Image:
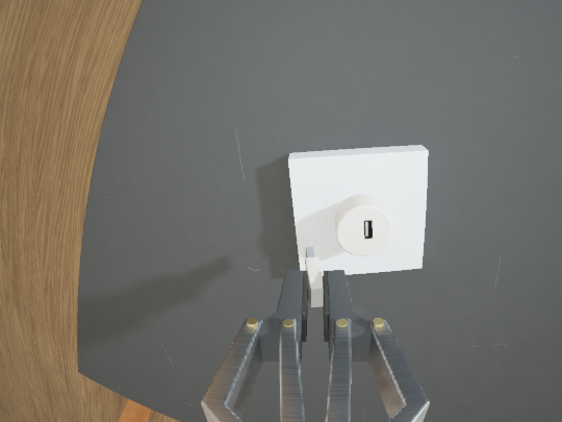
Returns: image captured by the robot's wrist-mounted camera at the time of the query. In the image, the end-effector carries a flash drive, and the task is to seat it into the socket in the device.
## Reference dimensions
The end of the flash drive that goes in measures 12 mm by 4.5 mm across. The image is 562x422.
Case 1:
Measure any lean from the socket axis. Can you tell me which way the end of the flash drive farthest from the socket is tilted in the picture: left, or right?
Right
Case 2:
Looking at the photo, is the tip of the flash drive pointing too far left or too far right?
It's pointing too far left.
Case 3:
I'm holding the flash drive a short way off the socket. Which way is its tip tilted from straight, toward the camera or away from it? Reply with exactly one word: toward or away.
toward
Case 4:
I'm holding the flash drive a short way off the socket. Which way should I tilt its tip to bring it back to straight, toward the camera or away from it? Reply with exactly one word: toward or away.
away
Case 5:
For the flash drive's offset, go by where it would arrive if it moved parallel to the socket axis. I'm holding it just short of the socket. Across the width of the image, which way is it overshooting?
To the left.
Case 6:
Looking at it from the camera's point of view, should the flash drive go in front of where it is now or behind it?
front
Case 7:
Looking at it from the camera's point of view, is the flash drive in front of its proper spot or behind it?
behind
